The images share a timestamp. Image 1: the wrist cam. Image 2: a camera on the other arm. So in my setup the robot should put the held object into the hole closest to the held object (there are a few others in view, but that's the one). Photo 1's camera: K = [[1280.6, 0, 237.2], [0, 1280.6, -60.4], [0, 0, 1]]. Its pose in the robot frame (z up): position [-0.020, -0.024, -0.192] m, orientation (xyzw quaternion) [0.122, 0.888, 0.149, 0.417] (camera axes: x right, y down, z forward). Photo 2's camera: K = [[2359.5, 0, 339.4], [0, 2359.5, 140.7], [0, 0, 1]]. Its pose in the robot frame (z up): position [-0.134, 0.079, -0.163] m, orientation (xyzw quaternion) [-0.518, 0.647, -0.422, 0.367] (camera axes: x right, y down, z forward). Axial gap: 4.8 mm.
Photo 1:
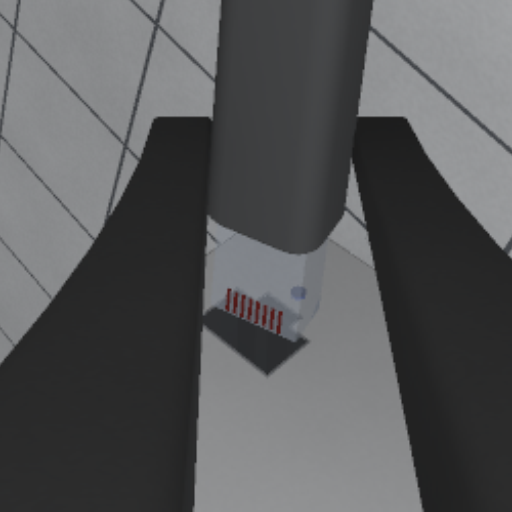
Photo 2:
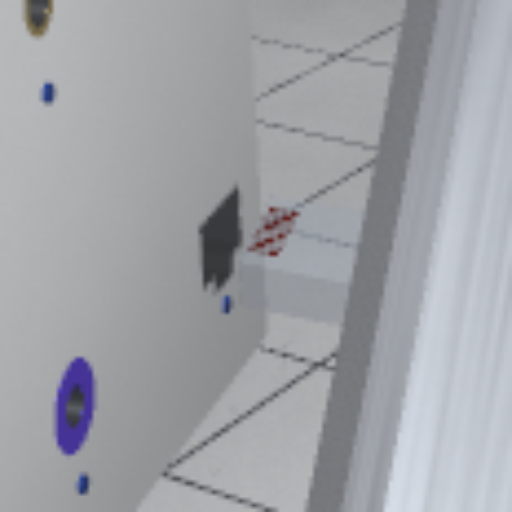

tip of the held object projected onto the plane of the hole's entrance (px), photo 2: (216, 246)
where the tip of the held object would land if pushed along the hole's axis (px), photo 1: (264, 335)
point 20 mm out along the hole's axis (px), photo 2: (391, 252)
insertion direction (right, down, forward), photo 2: [-0.95, -0.08, 0.29]
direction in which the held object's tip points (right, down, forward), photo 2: [-0.95, -0.17, 0.26]
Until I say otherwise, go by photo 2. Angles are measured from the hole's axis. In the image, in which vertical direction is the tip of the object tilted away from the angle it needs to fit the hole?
Up
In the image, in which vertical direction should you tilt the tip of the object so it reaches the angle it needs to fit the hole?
Down
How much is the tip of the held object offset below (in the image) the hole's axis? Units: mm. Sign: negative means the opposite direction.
1.2
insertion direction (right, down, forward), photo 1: [0.00, 0.86, 0.52]
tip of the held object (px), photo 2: (256, 250)
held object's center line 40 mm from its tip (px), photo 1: (293, 31)
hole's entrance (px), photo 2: (221, 235)
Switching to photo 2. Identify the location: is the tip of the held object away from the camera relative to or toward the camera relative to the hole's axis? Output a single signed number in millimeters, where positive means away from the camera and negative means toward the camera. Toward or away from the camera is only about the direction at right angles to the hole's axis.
-1.2
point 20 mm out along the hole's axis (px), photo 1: (252, 211)
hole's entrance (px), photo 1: (251, 330)
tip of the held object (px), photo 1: (264, 308)
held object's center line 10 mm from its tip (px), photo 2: (341, 266)
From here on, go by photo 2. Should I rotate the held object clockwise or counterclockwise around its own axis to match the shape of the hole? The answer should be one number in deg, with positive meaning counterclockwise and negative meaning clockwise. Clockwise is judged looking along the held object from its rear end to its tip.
-16
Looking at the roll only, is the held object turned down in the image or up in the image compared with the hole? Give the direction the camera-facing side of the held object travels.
down
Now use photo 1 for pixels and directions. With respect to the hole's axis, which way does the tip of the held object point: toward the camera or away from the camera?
toward
